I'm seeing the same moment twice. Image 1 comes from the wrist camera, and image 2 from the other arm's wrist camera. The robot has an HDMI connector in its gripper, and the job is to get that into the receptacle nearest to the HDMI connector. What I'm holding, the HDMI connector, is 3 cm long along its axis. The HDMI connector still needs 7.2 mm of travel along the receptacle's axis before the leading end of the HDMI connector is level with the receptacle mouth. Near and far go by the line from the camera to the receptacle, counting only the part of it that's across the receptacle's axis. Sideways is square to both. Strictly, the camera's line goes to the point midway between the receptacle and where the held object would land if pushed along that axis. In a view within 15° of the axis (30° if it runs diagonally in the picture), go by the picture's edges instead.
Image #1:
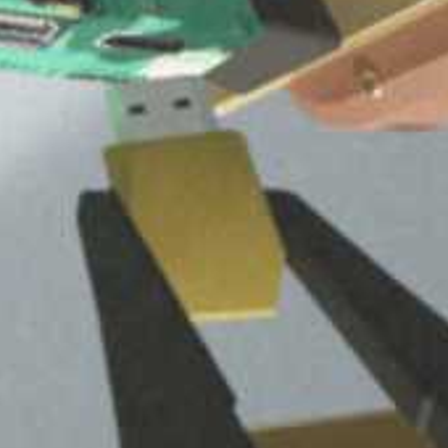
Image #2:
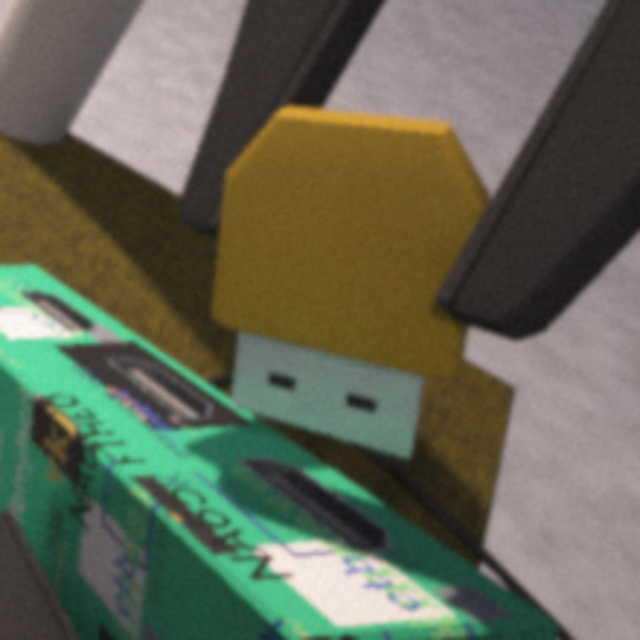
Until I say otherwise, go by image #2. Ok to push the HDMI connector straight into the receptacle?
Not yet. Swing the HDMI connector's back end 2.3° farther from the camera, pivoting on its tip. Turn it 39.7° clockwise, as seen from its back end. Move the HDMI connector 1 mm right and 2 mm closer to the camera. Then guide it straight in.
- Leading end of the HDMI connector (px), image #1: (152, 83)
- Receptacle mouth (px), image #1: (145, 42)
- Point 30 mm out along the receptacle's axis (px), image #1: (211, 251)
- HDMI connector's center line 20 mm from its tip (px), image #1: (195, 227)
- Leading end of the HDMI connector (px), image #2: (319, 422)
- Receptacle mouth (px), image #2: (316, 500)
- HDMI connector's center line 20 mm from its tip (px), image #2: (345, 227)
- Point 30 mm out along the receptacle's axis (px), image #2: (362, 202)
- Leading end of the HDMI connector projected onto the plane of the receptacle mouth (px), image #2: (309, 489)
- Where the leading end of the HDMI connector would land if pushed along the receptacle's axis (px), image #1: (138, 38)
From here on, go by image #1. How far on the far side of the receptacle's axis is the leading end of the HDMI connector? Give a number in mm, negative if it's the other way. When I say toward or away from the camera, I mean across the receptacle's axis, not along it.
-2
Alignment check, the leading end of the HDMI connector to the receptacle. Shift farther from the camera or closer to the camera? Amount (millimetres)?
2 mm farther
